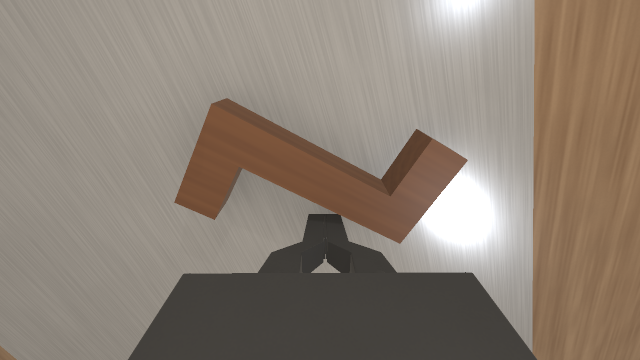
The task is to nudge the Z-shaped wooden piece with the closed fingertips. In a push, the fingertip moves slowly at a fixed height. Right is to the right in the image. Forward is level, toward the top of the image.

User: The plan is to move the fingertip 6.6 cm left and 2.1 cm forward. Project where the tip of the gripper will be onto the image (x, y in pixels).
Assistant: [192, 189]

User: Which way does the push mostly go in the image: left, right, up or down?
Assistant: left

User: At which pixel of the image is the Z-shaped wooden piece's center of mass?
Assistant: [316, 173]

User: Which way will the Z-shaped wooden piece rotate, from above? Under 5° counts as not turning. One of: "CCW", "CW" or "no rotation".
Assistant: CW
